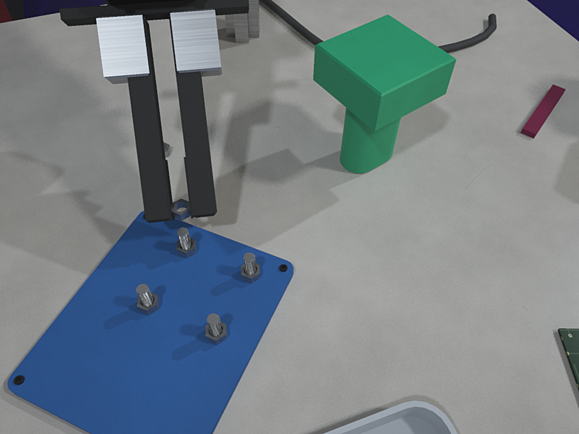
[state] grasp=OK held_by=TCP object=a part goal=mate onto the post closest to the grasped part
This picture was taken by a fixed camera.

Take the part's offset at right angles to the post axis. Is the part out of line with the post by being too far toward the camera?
No
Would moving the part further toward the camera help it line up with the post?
Yes
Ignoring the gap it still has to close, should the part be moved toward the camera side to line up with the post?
Yes
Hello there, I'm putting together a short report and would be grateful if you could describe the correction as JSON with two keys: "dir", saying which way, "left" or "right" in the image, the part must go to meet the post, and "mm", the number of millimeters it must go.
{"dir": "left", "mm": 2.3}
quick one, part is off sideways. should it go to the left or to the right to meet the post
to the left
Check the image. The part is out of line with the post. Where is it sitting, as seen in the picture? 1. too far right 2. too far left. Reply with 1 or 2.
1
